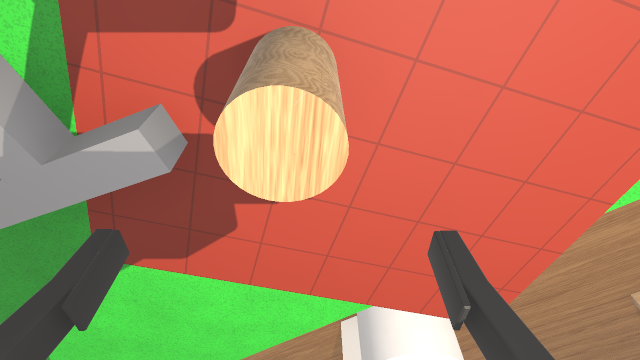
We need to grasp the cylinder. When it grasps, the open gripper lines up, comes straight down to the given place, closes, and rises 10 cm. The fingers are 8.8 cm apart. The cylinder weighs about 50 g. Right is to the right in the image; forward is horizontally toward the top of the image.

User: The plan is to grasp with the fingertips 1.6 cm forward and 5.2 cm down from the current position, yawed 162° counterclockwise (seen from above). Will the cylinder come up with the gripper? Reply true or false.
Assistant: true
